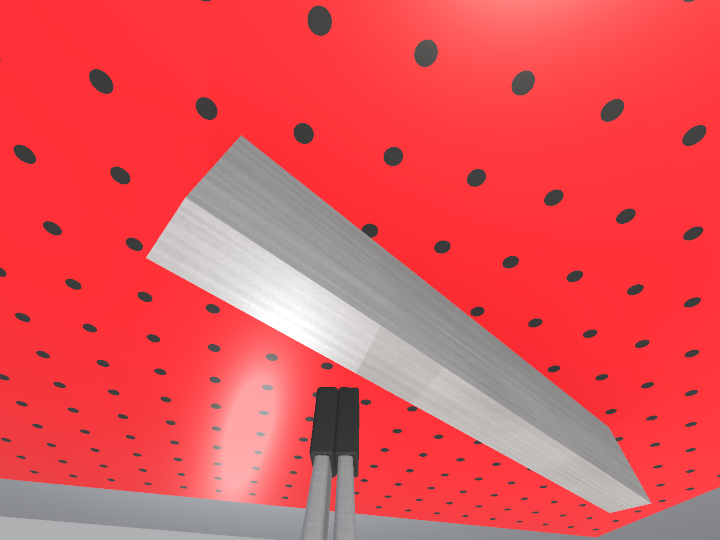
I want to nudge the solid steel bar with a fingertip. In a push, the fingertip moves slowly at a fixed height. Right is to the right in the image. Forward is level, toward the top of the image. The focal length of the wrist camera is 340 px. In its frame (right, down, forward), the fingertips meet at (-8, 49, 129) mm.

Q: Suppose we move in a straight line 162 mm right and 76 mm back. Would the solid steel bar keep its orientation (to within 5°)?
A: Yes

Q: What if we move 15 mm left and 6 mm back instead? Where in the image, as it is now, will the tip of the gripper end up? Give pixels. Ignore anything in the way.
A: (301, 409)

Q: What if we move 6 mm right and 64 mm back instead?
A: (356, 470)

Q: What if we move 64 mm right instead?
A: (508, 403)
